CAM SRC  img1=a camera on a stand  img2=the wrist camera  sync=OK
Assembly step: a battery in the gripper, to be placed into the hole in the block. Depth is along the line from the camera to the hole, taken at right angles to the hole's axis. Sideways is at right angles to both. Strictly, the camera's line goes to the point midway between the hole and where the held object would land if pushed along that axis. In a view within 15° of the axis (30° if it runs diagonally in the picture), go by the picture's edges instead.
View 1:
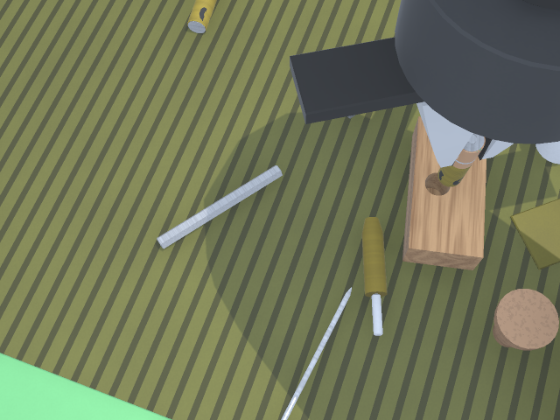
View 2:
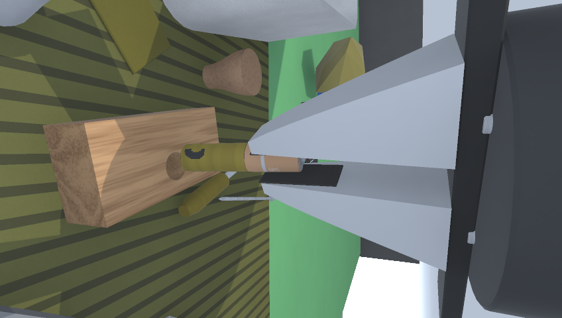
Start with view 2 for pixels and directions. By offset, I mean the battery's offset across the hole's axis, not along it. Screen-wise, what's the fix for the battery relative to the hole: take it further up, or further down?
Take it further down on the screen.
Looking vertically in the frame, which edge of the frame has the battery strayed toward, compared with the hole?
The top edge
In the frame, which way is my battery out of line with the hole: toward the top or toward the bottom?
top
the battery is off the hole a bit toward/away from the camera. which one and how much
toward, 2.2 mm
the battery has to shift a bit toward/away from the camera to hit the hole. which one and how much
away, 2.2 mm
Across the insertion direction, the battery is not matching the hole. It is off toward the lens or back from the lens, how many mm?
Toward the lens, 2.2 mm.
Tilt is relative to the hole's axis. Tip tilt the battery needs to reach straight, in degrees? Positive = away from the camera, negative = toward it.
+8°
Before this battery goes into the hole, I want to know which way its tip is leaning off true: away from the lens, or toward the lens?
Toward the lens
